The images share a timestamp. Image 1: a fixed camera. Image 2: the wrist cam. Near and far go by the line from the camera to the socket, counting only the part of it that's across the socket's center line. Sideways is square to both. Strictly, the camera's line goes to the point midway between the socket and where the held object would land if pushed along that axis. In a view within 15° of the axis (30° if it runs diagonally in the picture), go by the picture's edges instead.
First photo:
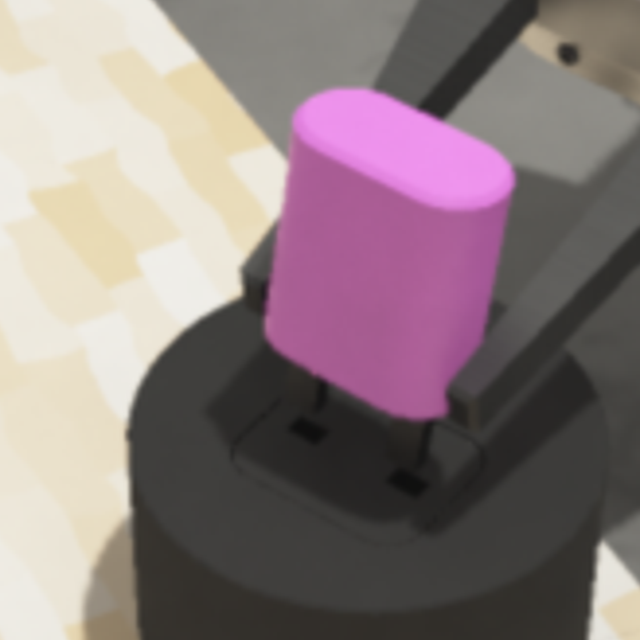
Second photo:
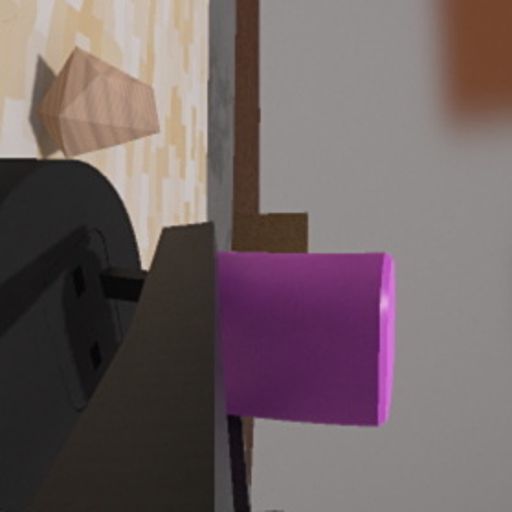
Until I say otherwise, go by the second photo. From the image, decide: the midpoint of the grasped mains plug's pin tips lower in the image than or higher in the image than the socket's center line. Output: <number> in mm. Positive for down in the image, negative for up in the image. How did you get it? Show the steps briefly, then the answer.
Tip at [114, 321], socket at [87, 320]
Gap along the axis ≈ 6.6 mm
Pushed straight in, it lands at [89, 318]
Its miss has a component of 2.3 px up in the image
Scale that way ≈ 4.05 px/mm
Offset = 2.3 / 4.05 = 0.6 mm
Final answer: -0.6
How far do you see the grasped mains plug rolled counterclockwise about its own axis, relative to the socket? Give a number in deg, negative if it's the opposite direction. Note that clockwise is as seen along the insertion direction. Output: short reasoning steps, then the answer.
Across its tip, its midline runs from [101, 269] to [126, 367]
Matched to the socket, that would run from [101, 269] to [126, 367]
So it's rolled about 0°
Final answer: 0
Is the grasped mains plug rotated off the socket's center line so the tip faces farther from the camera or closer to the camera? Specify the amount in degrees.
8 degrees farther
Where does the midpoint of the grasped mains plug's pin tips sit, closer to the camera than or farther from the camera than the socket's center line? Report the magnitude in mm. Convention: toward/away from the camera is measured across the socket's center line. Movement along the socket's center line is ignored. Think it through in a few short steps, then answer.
The second photo: tip at [114, 321], socket at [87, 320]
The first photo: tip at [354, 433], socket at [357, 456]
Let g be the gap along the axis, d the offset away from the second photo's camera, and s the offset downward in the second photo
s ≈ -0.6 mm
In the second photo it looks 6.2 mm out along the axis: 0.9 g + 0.44 d = 6.2
In the first photo it looks -0.6 mm across the axis (right is positive): -0.95 d - 0.31 s = -0.6
Solving: g = 6.5 mm, d = 0.8 mm
Final answer: 0.8 mm farther
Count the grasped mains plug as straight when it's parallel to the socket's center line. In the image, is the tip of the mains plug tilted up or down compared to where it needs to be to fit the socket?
up
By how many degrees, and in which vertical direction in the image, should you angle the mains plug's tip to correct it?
3° down
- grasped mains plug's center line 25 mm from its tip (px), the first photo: [373, 321]
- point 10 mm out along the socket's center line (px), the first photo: [358, 416]
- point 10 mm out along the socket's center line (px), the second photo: [126, 325]
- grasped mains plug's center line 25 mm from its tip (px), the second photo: [214, 334]
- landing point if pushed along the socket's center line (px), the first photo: [354, 459]
